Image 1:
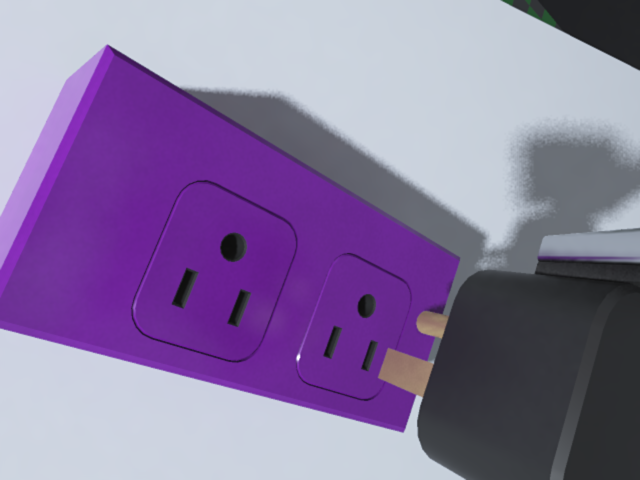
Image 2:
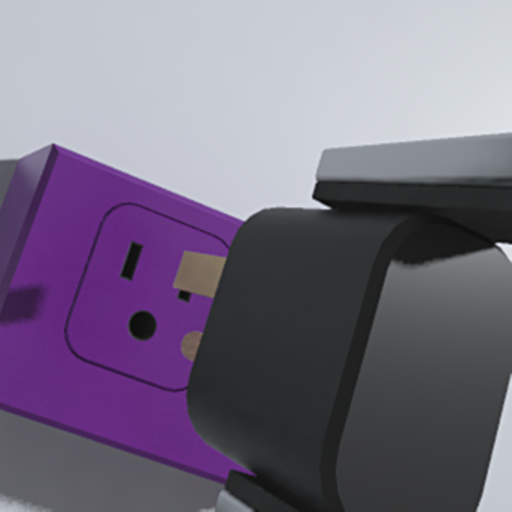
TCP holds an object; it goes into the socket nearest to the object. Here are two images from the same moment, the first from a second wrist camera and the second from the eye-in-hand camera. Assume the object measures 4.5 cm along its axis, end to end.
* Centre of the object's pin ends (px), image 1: [415, 348]
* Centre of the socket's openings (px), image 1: [358, 328]
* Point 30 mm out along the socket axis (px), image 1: [456, 361]
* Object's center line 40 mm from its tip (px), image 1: [592, 405]
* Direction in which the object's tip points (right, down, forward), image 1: [-0.49, -0.03, 0.87]
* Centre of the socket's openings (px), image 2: [151, 296]
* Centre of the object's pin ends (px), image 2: [202, 311]
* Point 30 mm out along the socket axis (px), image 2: [224, 318]
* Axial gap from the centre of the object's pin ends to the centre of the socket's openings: 19.9 mm
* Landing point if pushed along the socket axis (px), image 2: [157, 297]
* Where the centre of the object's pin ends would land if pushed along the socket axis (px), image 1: [354, 328]
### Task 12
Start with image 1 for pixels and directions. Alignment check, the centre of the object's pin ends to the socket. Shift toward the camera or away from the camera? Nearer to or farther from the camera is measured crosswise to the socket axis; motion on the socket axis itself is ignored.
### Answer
Away
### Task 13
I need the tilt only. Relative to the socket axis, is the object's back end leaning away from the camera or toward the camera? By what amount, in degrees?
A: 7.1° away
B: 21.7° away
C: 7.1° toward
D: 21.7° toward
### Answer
C
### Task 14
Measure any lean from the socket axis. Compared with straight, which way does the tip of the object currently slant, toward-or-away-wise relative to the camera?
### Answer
Away from the camera
